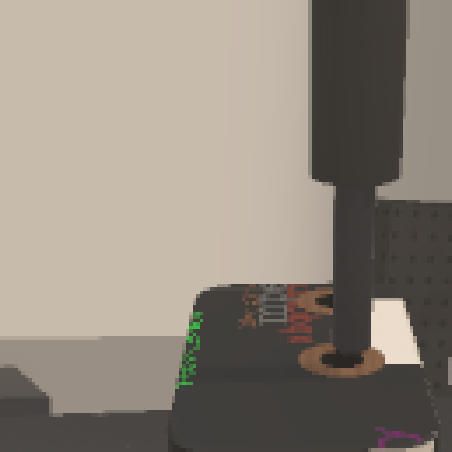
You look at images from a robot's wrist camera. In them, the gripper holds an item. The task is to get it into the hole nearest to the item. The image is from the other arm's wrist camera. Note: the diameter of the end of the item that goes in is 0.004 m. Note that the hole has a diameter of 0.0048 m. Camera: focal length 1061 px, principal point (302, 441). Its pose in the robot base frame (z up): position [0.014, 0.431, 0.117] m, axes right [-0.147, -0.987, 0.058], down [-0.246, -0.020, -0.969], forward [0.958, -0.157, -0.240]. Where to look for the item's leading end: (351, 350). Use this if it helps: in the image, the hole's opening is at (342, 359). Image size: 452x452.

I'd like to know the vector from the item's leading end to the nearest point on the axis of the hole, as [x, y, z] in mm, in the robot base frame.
[3.3, 0.4, 0.7]

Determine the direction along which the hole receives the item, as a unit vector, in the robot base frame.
[0.22, -0.10, -0.97]

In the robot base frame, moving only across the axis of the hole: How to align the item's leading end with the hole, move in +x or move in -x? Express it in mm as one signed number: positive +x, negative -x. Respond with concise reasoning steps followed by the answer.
Move right ≈ -0.9 mm, along [-0.19, -0.98, 0.06]
Move away from the camera ≈ 3.3 mm, along [0.96, -0.17, 0.24]
x: -0.9 × -0.19 + 3.3 × 0.96 = 3.3 mm
Answer: 3.3

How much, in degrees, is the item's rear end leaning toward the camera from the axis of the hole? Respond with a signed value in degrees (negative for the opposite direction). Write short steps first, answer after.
If it were straight, the item would be seen about 67° from end-on
It's seen about 65° from end-on
Its rear end leans 67 - 65 = 2° toward the camera, so its tip points away from the camera
Answer: 2

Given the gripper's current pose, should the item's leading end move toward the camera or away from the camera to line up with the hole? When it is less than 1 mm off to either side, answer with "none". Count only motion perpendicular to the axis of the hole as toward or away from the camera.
Away

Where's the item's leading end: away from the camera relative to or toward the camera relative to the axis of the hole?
Toward

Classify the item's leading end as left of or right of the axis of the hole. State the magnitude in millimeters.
Right, 0.9 mm

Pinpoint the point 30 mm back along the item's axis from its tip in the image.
(358, 38)

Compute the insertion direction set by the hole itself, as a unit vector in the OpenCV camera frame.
[0.01, 0.89, 0.46]

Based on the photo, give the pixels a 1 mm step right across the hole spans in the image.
9.5

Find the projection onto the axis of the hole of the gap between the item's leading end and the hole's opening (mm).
2.5 mm

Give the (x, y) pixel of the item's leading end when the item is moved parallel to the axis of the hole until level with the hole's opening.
(351, 372)
